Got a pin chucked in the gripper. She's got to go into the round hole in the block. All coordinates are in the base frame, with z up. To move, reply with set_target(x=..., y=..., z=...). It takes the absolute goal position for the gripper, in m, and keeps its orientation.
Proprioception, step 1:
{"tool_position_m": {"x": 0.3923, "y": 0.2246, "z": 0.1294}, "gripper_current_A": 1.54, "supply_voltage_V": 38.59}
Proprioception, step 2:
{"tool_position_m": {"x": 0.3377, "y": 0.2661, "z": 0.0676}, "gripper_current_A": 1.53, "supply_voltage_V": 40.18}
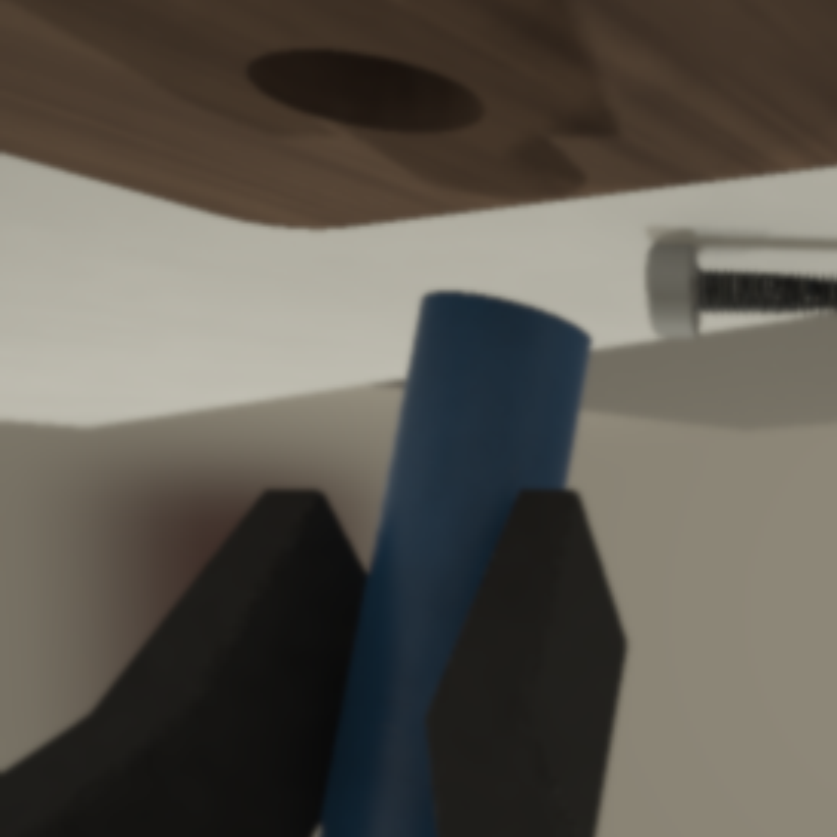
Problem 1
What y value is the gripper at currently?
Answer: 0.2661 m

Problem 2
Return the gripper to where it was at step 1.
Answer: set_target(x=0.3923, y=0.2246, z=0.1294)

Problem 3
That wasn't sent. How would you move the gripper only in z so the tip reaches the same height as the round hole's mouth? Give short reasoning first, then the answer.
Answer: Now at {"x": 0.3377, "y": 0.2661, "z": 0.0676}
Move by {"x": 0.0000, "y": 0.0000, "z": -0.0108}
x: 0.3377 + 0.0000 = 0.3377
y: 0.2661 + 0.0000 = 0.2661
z: 0.0676 - 0.0108 = 0.0568
Final answer: set_target(x=0.3377, y=0.2661, z=0.0568)
